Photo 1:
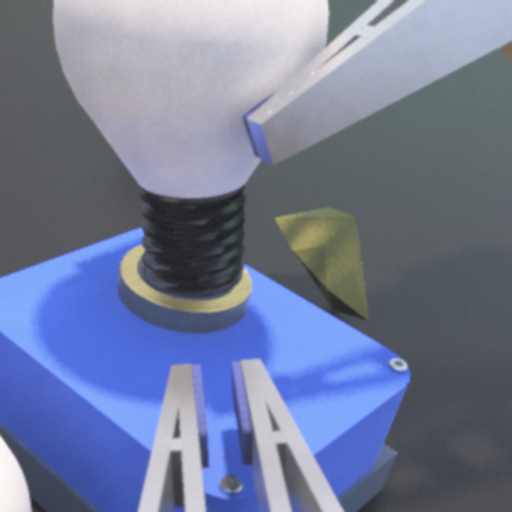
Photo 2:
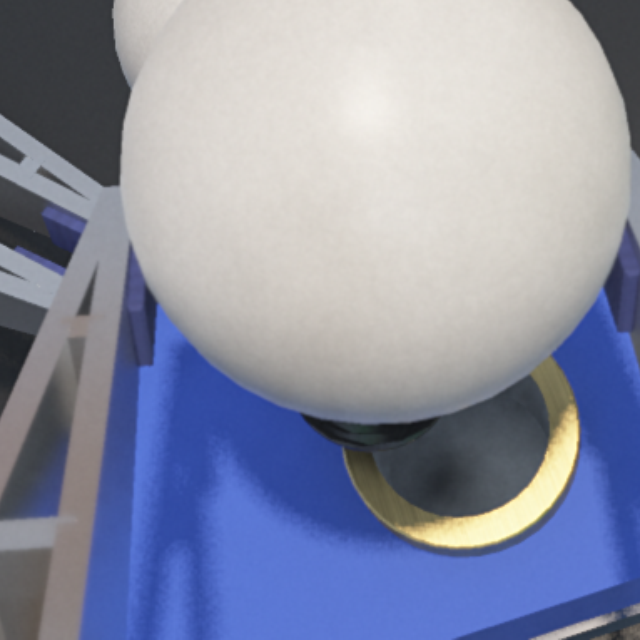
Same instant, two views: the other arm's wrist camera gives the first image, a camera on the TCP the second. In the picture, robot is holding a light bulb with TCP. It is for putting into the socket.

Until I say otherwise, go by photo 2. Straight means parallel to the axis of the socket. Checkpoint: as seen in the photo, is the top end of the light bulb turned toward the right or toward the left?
right
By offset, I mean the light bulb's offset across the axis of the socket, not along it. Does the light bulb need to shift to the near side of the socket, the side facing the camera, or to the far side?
near
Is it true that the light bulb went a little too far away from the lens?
Yes
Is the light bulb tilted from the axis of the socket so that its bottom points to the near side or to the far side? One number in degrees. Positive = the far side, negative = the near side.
-3.2
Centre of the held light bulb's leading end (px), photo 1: (193, 275)
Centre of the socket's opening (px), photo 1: (186, 272)
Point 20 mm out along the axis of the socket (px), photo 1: (198, 206)
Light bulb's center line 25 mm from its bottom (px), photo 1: (192, 180)
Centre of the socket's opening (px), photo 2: (458, 426)
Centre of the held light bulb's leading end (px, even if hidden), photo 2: (370, 374)
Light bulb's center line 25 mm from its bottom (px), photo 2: (371, 301)
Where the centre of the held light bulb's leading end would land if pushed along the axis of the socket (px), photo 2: (377, 388)
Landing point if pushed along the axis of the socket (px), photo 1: (188, 301)
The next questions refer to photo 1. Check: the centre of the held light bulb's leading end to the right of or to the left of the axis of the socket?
Right
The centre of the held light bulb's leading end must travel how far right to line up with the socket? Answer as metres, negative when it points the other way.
-0.002
